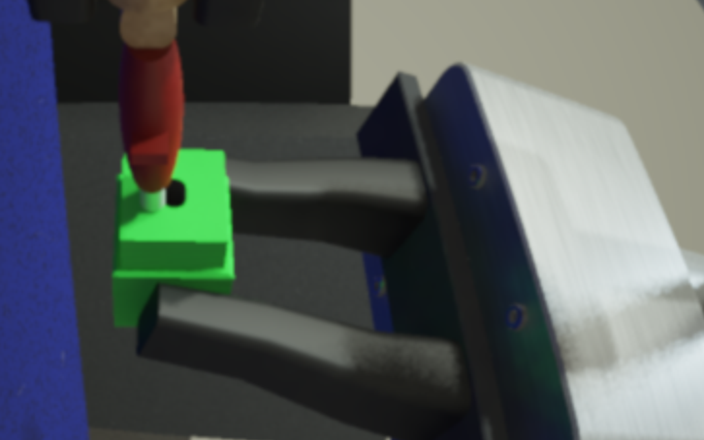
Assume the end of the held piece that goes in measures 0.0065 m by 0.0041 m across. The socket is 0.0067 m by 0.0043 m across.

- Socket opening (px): [174, 193]
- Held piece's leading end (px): [152, 197]
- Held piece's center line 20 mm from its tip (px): [151, 108]
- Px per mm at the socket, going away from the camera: 4.5
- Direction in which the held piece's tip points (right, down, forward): [0.01, 0.63, 0.78]
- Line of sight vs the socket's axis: 40°
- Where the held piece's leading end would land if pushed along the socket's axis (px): [152, 198]
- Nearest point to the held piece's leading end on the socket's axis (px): [174, 192]
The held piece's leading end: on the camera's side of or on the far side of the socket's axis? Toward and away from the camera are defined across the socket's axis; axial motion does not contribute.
Camera's side
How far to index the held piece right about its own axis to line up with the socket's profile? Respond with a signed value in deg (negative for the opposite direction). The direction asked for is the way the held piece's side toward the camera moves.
0
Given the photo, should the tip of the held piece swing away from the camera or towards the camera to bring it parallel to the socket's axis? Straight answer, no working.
Away
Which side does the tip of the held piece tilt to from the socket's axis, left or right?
Right
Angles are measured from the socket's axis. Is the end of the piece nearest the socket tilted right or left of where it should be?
right
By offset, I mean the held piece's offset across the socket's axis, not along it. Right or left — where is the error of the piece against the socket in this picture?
Left
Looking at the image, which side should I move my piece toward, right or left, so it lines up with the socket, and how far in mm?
Right, 3.6 mm
